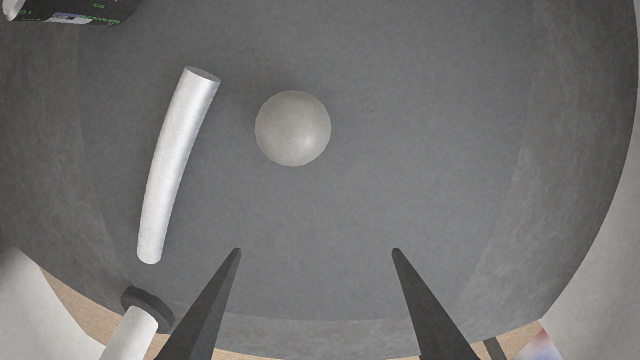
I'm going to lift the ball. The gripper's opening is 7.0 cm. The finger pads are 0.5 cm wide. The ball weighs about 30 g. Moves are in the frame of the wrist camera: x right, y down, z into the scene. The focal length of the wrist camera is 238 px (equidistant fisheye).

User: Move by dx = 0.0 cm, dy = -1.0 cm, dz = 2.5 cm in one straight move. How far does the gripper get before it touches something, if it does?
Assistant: All the way
